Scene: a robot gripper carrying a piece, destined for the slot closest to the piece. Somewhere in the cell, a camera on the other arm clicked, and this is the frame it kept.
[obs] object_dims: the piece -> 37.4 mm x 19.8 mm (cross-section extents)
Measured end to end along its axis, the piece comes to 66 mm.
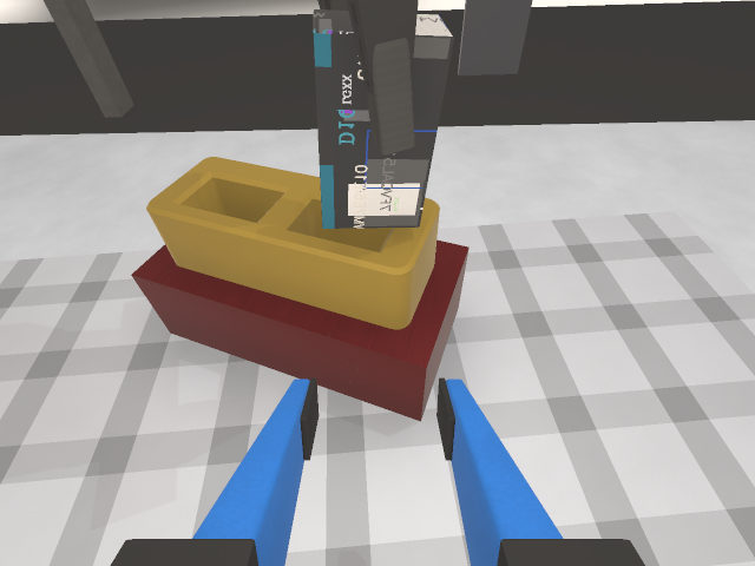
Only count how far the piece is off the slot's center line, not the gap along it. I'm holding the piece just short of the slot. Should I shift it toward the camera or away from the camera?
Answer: I should shift it away from the camera.

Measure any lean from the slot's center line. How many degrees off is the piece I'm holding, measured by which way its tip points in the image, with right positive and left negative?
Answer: -5°

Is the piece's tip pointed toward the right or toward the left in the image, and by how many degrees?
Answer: Toward the left, 5°

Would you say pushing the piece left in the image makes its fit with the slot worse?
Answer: No

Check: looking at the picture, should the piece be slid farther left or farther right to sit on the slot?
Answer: Farther left

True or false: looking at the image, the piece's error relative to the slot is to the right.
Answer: True

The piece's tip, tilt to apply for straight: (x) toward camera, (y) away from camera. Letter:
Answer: x

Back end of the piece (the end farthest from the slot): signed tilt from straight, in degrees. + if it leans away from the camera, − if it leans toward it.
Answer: -2°

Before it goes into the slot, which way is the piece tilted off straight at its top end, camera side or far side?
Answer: Camera side

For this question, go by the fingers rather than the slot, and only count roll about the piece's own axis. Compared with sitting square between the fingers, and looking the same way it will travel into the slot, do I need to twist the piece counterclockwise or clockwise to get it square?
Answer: counterclockwise

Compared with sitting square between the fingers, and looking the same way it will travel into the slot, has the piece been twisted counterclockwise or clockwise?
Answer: clockwise

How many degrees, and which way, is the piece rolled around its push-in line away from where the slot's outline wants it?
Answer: 27° counterclockwise.

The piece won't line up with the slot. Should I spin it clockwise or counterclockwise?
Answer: Spin it 27° clockwise.
